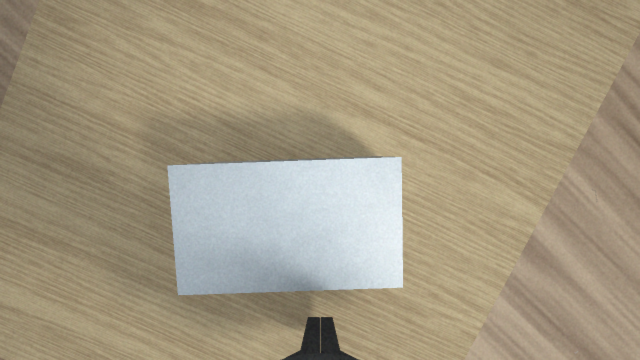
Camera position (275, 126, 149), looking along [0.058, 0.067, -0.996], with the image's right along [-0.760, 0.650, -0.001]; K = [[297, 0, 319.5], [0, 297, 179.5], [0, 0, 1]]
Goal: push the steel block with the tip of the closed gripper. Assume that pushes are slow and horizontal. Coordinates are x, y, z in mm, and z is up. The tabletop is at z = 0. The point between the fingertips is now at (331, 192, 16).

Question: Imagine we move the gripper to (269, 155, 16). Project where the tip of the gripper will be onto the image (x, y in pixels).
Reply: (371, 194)

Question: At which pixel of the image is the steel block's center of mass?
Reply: (292, 215)

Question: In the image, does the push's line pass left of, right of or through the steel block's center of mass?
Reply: Right of it

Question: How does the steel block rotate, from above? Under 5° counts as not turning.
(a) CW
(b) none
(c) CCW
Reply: c
